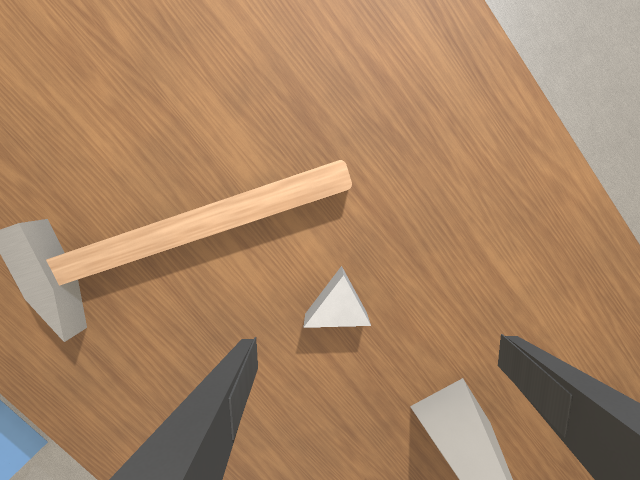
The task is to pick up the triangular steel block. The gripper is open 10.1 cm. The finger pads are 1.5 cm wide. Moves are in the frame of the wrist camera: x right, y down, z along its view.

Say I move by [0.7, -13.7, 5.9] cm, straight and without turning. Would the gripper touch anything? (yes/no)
no

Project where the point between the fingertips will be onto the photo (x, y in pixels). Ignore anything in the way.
[370, 90]

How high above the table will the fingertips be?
4.5 cm
